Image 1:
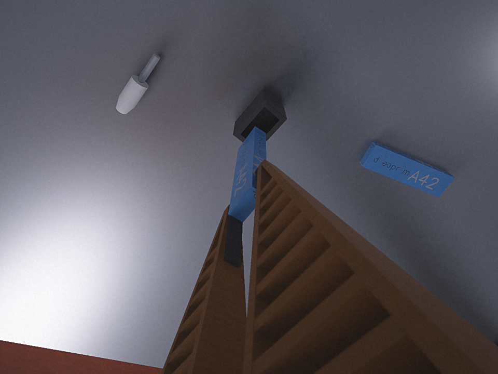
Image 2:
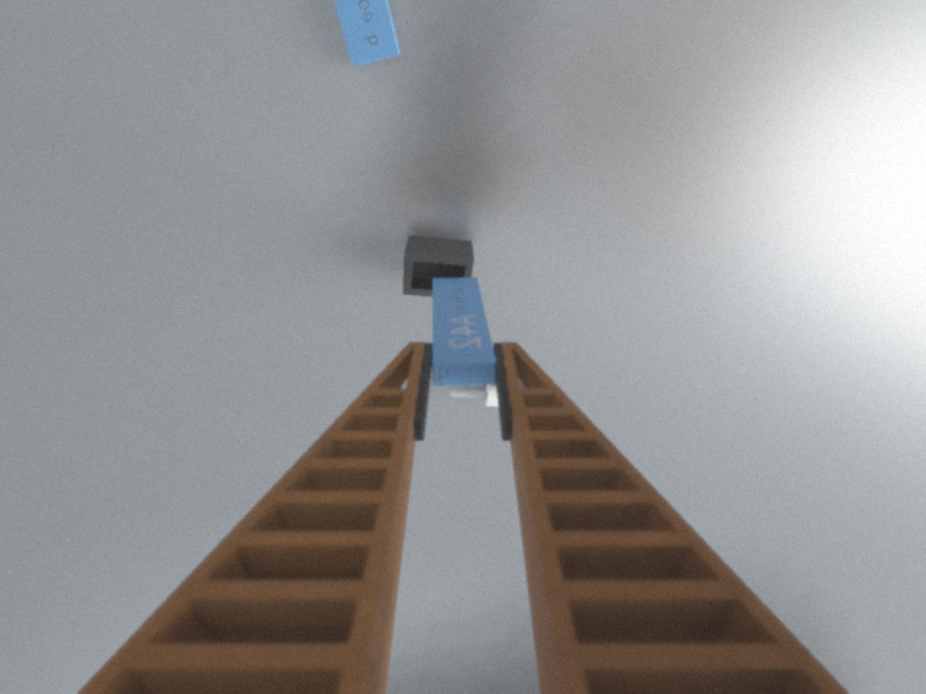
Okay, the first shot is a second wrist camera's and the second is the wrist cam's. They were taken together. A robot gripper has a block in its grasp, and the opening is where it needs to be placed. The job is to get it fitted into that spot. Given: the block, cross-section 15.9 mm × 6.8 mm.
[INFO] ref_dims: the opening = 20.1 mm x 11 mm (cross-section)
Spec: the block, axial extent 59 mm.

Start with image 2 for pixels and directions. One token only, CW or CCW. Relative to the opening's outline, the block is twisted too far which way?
CCW

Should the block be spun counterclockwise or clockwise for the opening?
Clockwise

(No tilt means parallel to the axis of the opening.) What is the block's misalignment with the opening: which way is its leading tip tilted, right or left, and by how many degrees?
Left, 2 degrees

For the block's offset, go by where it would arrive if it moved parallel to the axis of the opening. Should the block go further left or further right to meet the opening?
left

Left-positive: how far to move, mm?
6.4 mm

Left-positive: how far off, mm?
-6.4 mm
